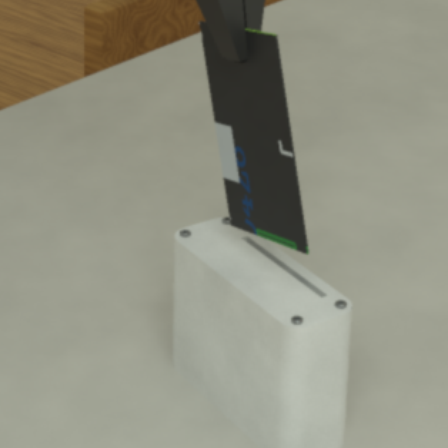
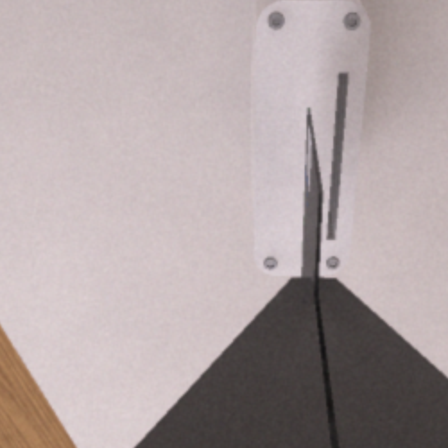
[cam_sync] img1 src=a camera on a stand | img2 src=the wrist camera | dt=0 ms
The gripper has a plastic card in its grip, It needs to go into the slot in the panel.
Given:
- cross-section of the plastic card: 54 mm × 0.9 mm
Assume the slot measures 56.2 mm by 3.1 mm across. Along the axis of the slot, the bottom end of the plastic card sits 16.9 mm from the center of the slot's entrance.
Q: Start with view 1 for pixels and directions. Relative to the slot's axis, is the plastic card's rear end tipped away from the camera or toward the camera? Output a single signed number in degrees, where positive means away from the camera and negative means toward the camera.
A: 8

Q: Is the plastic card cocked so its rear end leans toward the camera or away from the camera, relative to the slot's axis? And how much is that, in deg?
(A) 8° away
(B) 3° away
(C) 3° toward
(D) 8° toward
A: A

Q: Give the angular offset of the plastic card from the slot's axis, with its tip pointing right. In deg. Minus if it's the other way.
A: 10

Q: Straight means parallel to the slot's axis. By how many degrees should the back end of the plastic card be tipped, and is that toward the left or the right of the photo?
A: 10°, toward the right.

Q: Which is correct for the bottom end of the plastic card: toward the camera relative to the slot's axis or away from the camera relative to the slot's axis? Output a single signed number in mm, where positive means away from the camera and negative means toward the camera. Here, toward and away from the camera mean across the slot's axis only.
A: -9.9

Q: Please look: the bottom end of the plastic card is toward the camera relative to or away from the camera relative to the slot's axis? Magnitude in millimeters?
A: Toward, 9.9 mm
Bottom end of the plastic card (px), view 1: (268,239)
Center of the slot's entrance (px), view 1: (283,265)
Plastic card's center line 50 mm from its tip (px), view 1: (250,117)
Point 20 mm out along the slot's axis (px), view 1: (284,221)
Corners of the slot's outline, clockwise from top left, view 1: (241,238), (247,236), (327,295), (321,297)
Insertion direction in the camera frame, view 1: [-0.05, 0.95, 0.30]
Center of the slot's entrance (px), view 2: (336,161)
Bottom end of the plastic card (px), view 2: (305,201)
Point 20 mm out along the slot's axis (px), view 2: (344,193)
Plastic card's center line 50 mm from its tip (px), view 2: (309,263)
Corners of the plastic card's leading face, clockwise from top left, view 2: (306,112), (310,112), (303,282), (300,282)
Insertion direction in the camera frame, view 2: [-0.04, -0.56, 0.83]
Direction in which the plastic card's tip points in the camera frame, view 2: [0.02, -0.37, 0.93]
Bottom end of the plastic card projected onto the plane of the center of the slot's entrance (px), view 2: (301,174)
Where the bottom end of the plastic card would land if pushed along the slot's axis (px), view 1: (267,277)
